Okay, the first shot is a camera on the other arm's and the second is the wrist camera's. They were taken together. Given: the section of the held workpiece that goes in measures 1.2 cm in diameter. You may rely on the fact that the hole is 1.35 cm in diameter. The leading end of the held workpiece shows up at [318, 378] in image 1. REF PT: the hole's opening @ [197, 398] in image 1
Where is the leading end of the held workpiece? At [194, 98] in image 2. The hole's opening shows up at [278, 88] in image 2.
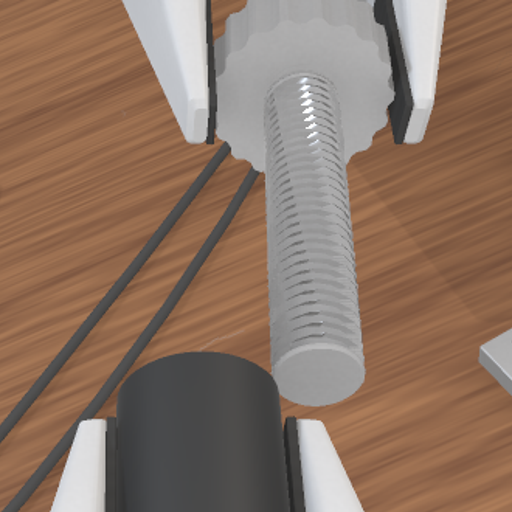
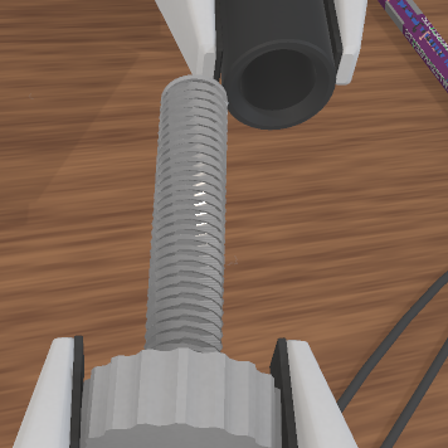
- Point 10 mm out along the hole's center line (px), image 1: [194, 335]
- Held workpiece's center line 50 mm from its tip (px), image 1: [302, 133]
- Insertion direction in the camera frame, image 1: [0.00, 0.85, -0.52]
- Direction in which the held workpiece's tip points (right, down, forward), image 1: [-0.06, 0.80, -0.59]
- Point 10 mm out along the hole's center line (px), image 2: [283, 128]
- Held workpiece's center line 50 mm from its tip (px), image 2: [183, 347]
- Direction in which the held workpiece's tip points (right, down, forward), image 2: [0.08, -0.90, 0.44]
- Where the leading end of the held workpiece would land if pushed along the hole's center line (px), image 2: [193, 86]
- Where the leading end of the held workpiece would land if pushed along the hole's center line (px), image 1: [320, 397]

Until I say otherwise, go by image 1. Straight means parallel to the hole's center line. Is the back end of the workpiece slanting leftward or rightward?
It slants rightward.

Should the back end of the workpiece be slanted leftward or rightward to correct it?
It should be slanted leftward.

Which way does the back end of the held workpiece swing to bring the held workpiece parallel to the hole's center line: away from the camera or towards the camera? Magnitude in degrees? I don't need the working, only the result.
Towards, 6°

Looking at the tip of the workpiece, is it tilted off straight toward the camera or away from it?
Toward

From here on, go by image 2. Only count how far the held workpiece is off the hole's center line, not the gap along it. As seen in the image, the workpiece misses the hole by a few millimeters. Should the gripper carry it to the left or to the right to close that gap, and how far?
To the right, 15 mm

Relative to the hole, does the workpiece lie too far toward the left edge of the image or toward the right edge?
It lies too far toward the left edge.

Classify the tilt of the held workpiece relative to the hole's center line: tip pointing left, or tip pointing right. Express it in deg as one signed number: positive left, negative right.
-4

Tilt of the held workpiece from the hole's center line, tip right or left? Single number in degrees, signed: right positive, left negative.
+4

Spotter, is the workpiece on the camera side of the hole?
Yes

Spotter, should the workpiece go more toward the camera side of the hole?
No
